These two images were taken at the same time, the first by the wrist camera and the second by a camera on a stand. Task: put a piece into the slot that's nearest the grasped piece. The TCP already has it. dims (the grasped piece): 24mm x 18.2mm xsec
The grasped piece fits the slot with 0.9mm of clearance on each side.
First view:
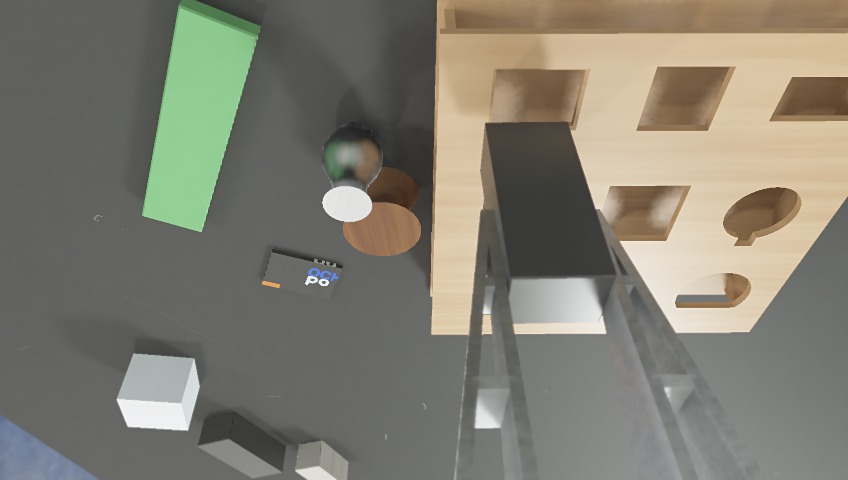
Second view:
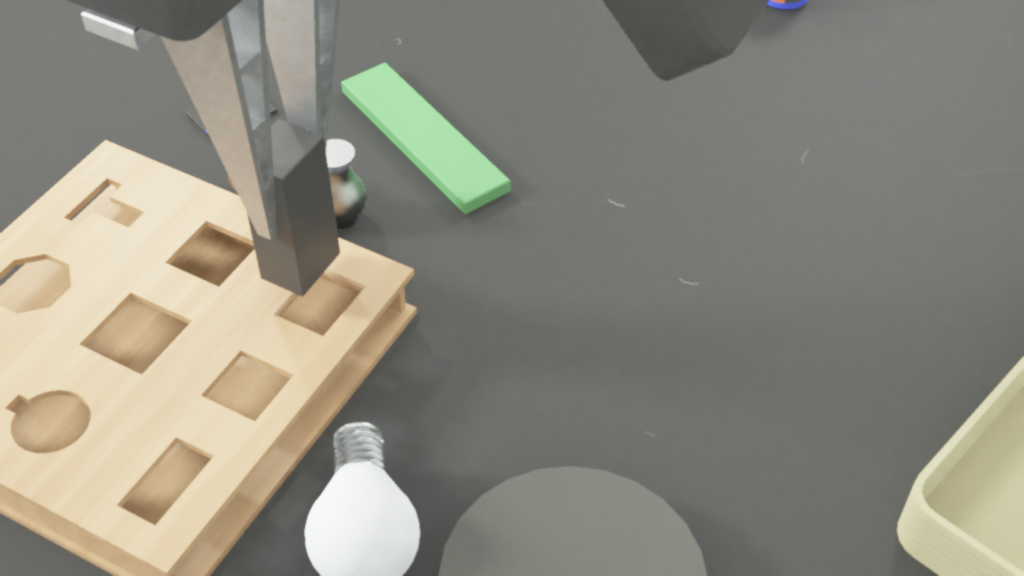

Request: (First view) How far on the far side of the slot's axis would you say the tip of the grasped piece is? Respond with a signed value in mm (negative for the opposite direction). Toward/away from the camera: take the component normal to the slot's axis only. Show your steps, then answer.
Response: The first view: tip at (522, 146), slot at (536, 100)
The second view: tip at (301, 266), slot at (320, 300)
Let g be the gap along the axis, d the offset away from the first view's camera, and s the offset to the right in the first view
s ≈ -7.1 mm
In the first view it looks 11.7 mm out along the axis: 0.59 g + 0.81 d + 0.03 s = 11.7
In the second view it looks -5.0 mm across the axis (right is positive): -0.92 d - 0.39 s = -5.0
Solving: g = 8.6 mm, d = 8.4 mm
Answer: 8.4
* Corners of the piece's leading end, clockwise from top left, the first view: (486, 123), (565, 122), (555, 167), (481, 168)
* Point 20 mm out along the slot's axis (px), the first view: (547, 142)
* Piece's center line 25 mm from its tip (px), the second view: (292, 218)
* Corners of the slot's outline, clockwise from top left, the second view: (317, 267), (363, 287), (323, 334), (277, 313)
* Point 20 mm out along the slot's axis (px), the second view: (314, 262)
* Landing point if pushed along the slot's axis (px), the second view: (303, 282)
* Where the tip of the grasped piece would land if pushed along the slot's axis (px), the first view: (518, 128)

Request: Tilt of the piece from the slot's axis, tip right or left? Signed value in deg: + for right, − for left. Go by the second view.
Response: 0
